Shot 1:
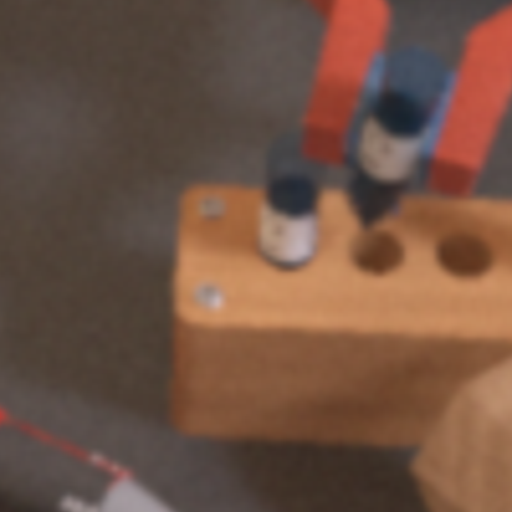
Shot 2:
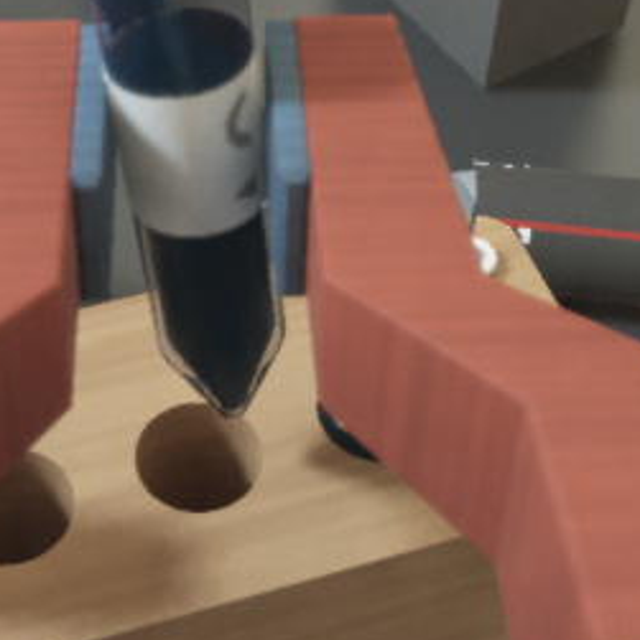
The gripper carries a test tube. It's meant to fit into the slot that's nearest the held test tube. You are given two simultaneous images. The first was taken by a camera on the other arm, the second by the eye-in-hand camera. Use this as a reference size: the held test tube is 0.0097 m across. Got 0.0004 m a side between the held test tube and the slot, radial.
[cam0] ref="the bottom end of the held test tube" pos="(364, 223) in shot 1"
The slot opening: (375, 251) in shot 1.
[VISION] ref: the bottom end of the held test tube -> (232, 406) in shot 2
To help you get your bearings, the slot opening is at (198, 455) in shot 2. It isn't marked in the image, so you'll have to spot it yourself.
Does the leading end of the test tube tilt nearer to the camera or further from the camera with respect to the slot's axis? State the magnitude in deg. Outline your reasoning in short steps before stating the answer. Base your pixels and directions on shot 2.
If it were straight, the test tube would be seen about 34° from end-on
It's seen about 40° from end-on
Its top leans 40 - 34 = 6° further from the camera, so its leading end points nearer to the camera
Answer: nearer, 6°
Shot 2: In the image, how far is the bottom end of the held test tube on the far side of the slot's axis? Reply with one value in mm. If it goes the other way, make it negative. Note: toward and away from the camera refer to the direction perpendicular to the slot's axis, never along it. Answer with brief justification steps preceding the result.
Shot 2: leading end at (232, 406), slot at (198, 455)
Shot 1: leading end at (364, 223), slot at (375, 251)
Let g be the gap along the axis, d the offset away from shot 2's camera, and s the offset to the right in shot 2
s ≈ 2.7 mm
In shot 2 it looks 3.7 mm out along the axis: 0.53 g + 0.85 d - 0.02 s = 3.7
In shot 1 it looks 4.4 mm out along the axis: 0.61 g - 0.78 d + 0.11 s = 4.4
Solving: g = 6.9 mm, d = 0.1 mm
Answer: +0.1
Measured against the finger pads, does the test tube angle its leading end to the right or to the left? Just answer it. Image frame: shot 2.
right
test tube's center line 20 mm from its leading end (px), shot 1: (385, 163)
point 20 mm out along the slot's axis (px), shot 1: (388, 179)
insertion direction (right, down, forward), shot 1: [-0.05, 0.61, 0.79]
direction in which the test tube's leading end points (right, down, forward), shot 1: [-0.12, 0.48, 0.87]
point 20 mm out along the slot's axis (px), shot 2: (196, 307)
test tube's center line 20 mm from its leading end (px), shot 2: (204, 221)
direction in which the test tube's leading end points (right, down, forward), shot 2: [0.12, 0.76, 0.64]
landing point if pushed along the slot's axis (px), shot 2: (232, 454)
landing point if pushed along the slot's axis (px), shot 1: (360, 248)
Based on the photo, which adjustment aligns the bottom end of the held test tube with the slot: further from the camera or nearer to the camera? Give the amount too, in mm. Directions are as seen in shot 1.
nearer, 0.3 mm
